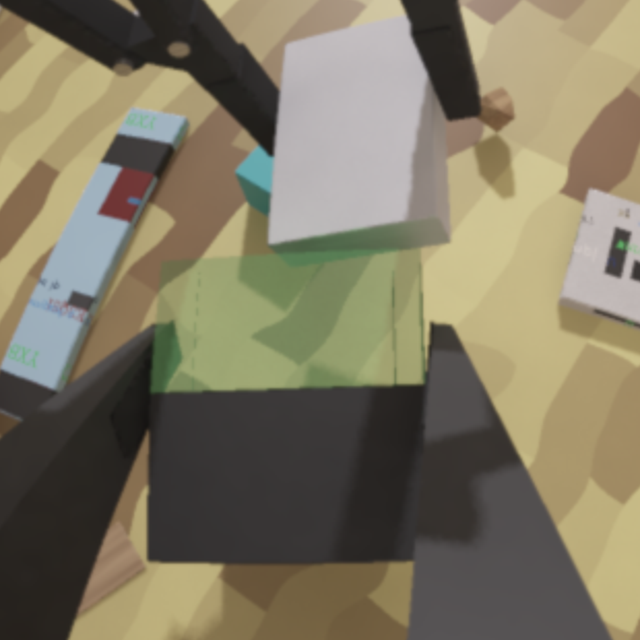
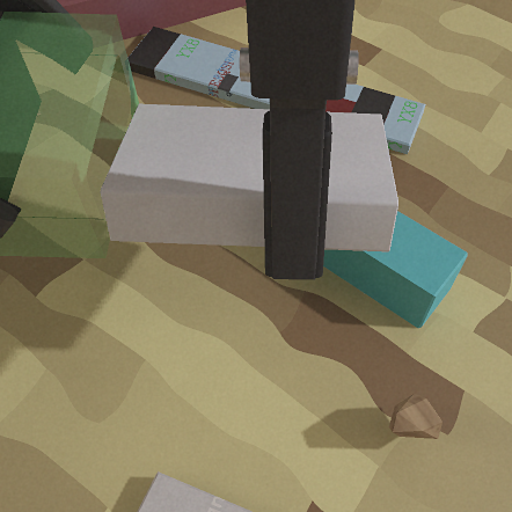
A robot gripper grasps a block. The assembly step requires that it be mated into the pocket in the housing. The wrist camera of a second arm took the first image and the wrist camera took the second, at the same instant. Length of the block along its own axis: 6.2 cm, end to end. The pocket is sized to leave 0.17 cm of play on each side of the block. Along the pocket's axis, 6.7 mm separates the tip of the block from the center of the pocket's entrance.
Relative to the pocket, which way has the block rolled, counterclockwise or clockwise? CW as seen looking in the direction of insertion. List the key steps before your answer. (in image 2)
Across its tip, its midline runs from [121, 141] to [129, 191]
Matched to the pocket, that would run from [119, 146] to [131, 186]
So it's rolled about 16° clockwise
=> Clockwise
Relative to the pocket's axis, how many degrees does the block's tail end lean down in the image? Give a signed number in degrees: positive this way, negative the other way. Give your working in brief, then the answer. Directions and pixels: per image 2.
Tip at [125, 167]
50 mm back along its center line: [336, 176]
If it were straight, that would be at [337, 173]
The difference has a component of 2.9 px down in the image
At about 4.29 px/mm, that's 2.9 / 4.29 = 0.7 mm
Its tail end leans asin(0.7 / 50) = 1° that way, so its tip points up in the image
=> 1
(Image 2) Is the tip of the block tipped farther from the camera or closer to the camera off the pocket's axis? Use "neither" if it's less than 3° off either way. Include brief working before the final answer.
If it were straight, the block would be seen about 75° from end-on
It's seen about 75° from end-on
Its tail end leans 75 - 75 = 0°
=> neither
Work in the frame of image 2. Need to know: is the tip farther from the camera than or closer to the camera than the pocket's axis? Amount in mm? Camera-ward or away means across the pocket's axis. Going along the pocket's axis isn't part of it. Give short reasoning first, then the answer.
Image 2: tip at [125, 167], pocket at [111, 135]
Image 1: tip at [359, 243], pocket at [297, 280]
Let g be the gap along the axis, d the offset away from image 2's camera, and s the offset downward in image 2
s ≈ 7.7 mm
In image 2 it looks 2.9 mm out along the axis: 0.96 g + 0.28 d - 0.01 s = 2.9
In image 1 it looks 8.6 mm out along the axis: 0.92 g - 0.32 d - 0.22 s = 8.6
Solving: g = 6.8 mm, d = -12.6 mm
=> 12.6 mm closer
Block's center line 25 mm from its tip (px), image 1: [360, 151]
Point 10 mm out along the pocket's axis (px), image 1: [299, 240]
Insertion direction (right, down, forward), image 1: [0.04, 0.97, -0.25]
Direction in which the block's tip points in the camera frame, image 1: [0.04, 0.96, -0.27]
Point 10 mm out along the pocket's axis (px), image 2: [150, 136]
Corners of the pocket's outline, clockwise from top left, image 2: [118, 50], [131, 102], [104, 224], [85, 177]
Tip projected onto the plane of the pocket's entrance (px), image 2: [97, 166]
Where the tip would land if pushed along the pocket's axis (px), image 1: [359, 271]
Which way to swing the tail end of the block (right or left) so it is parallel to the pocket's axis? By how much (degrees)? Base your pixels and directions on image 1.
0°
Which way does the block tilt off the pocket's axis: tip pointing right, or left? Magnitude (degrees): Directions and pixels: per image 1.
0°
